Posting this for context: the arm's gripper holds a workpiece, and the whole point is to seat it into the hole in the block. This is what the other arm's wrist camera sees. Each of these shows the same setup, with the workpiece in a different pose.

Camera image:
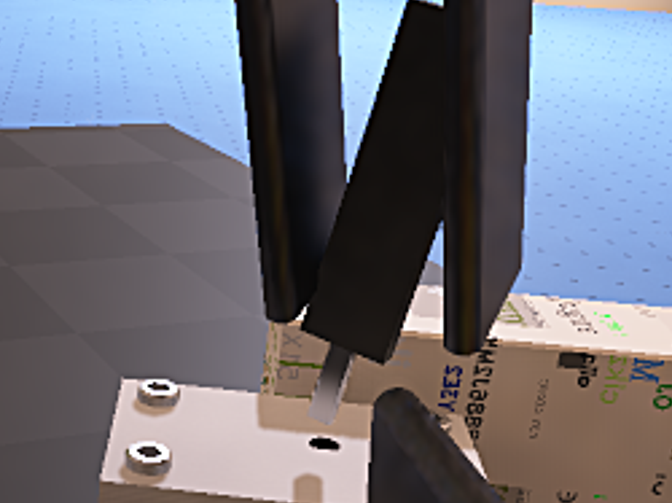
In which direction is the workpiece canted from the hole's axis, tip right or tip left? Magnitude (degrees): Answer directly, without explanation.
Left, 9°
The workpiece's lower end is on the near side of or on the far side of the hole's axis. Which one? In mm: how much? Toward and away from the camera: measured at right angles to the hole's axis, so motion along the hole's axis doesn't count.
Near side, 2 mm

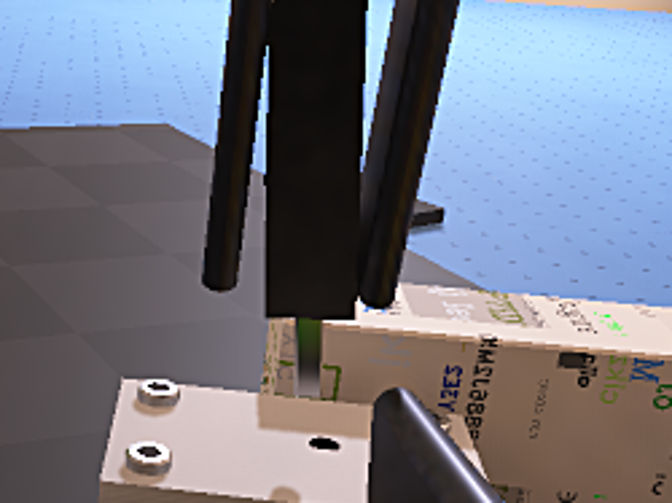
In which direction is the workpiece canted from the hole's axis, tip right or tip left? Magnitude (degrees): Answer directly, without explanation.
Right, 6°
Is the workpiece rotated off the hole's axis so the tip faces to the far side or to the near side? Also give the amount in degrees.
Near side, 3°
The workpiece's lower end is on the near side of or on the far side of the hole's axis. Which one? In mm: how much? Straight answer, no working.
Near side, 1 mm

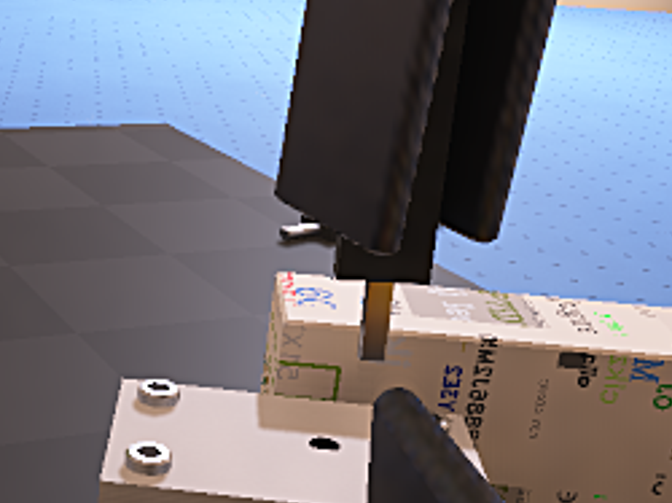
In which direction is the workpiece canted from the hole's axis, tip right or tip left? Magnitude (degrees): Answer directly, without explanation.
Right, 2°
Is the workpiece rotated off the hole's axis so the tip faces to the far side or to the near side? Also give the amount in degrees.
Near side, 1°

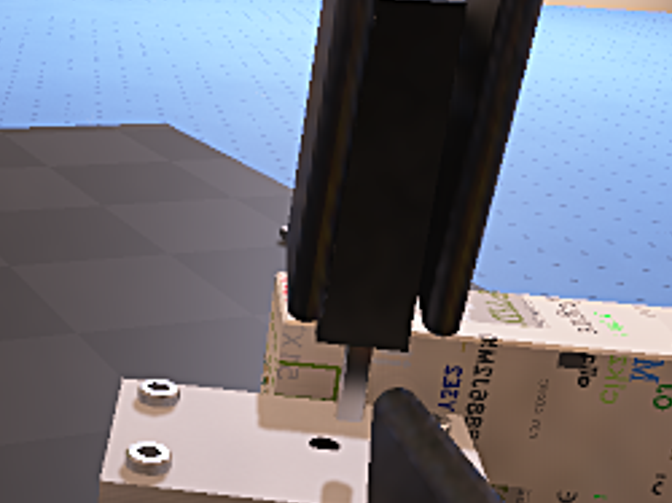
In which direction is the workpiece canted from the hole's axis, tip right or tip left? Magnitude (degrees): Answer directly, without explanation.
0°
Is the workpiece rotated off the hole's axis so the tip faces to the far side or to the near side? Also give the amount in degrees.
0°
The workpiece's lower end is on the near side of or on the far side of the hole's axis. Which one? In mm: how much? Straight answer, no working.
Near side, 1 mm

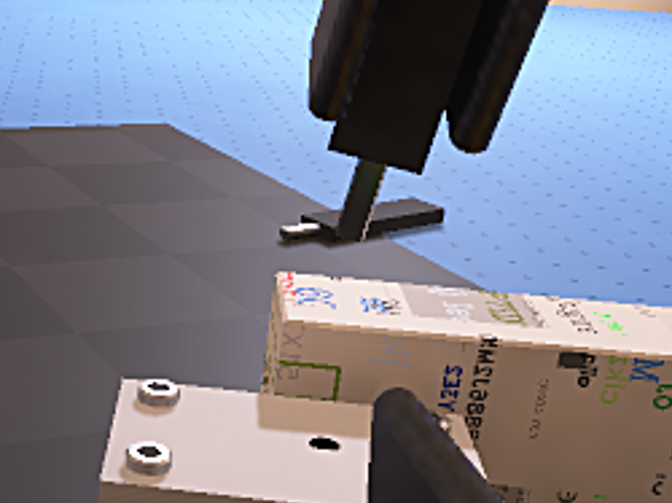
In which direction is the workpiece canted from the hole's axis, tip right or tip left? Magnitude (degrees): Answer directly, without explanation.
Left, 8°
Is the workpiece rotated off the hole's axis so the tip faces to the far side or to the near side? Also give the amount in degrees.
Far side, 8°

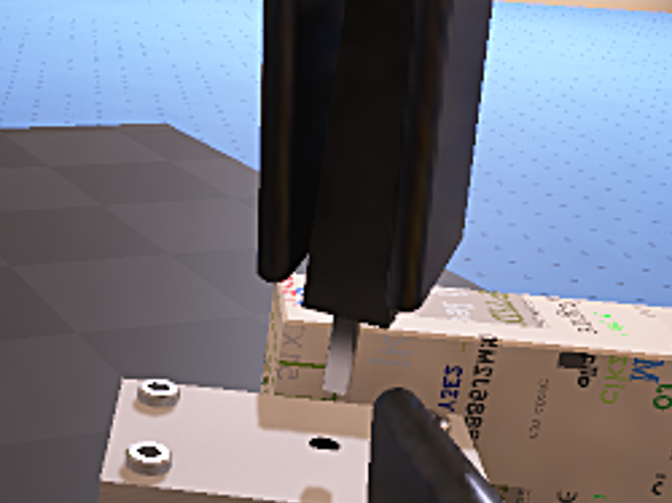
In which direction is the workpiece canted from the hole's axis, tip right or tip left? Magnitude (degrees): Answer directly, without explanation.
0°
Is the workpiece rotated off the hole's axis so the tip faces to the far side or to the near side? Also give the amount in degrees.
Far side, 1°
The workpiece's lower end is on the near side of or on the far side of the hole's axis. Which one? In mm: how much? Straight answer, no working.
Far side, 1 mm

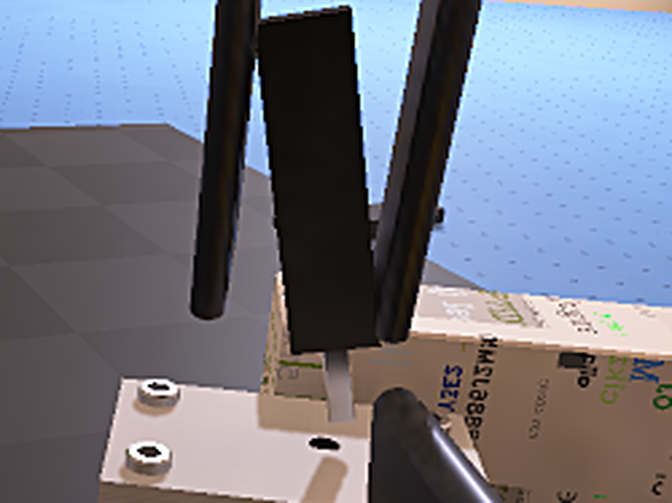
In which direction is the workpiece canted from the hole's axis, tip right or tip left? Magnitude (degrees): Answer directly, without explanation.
Right, 13°
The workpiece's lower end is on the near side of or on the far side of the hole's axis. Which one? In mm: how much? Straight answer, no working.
Far side, 2 mm
